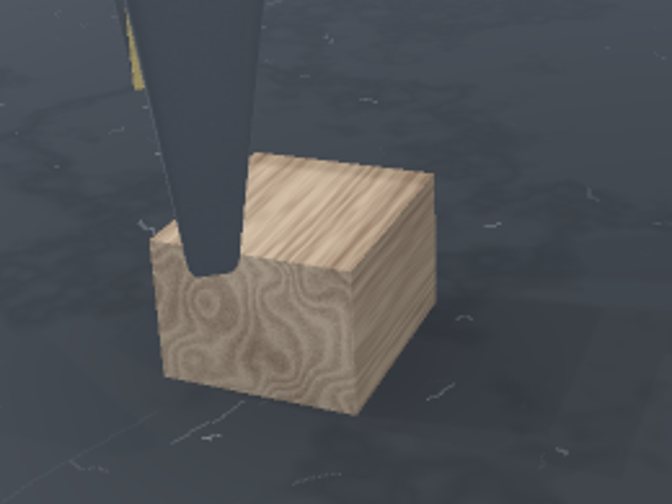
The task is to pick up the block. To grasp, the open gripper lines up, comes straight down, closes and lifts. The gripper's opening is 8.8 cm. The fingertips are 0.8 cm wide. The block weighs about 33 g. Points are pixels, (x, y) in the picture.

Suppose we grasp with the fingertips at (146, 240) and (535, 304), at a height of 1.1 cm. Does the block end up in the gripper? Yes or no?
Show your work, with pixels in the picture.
Way in: clear.
The fingers overlap it by 1.9 cm from their tips.
Width at the pads: 4.0 cm
Once gripped, the pads press on it head-on.
Weight: about 33 g
Center of mass: (302, 272), 0.9 cm horizontally from the middle of where it's gripped
The pads can hold that.
Answer: Yes
